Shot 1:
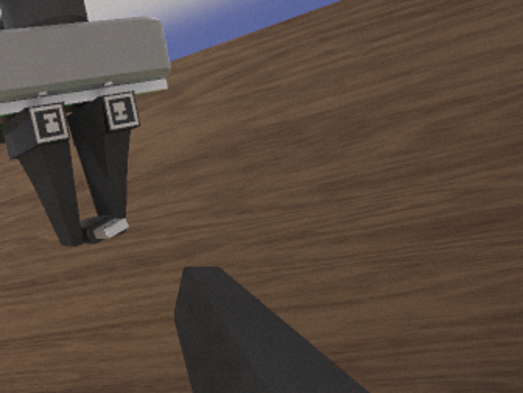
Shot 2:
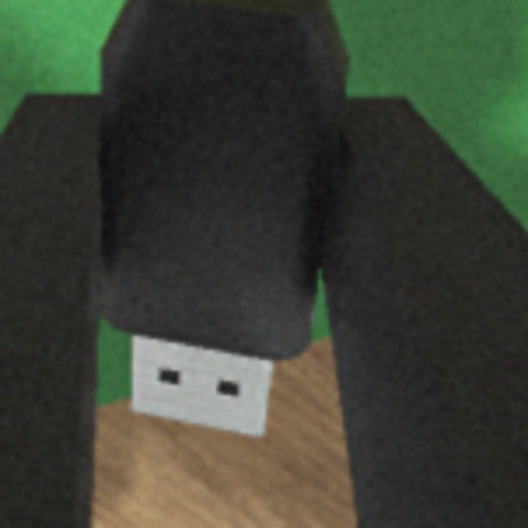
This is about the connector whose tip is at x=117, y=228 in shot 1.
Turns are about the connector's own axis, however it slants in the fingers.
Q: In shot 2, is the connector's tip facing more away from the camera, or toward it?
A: away
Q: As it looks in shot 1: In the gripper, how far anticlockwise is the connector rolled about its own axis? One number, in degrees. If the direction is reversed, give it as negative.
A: 13
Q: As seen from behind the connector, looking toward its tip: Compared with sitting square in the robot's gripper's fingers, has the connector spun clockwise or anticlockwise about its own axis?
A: clockwise
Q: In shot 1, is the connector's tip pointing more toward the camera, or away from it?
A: toward
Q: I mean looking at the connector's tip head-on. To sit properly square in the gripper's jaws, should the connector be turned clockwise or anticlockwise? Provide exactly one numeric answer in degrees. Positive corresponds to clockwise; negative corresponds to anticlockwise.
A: 13
